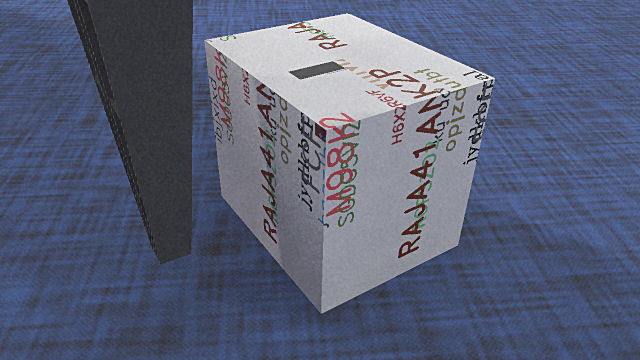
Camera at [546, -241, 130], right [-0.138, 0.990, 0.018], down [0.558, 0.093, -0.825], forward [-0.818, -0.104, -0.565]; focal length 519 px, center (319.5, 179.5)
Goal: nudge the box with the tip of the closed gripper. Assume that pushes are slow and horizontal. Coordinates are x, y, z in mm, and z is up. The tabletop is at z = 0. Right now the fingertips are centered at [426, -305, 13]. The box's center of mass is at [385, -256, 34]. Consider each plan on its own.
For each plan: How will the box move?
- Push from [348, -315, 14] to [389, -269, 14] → It slides, and turns counterclockwise by about 10° (seen from above).
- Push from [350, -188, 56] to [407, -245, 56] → It slides, and turns clockwise by about 35° (seen from above).
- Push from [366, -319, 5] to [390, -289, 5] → It slides, and turns counterclockwise by about 20° (seen from above).
